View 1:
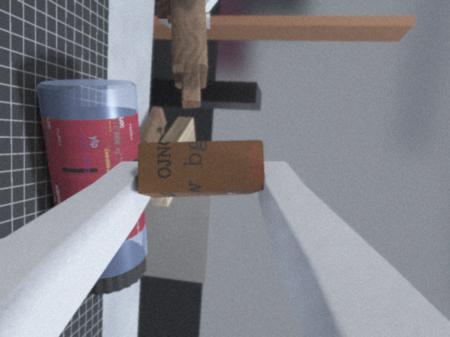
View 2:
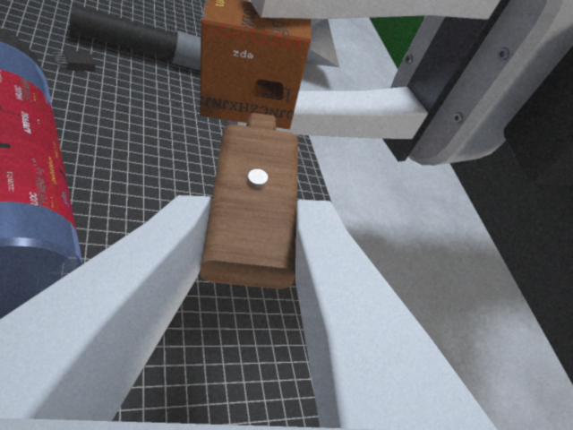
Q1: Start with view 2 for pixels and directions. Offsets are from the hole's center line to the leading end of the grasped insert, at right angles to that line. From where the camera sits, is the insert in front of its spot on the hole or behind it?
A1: behind
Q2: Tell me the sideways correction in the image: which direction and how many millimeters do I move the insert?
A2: Right, 1.3 mm
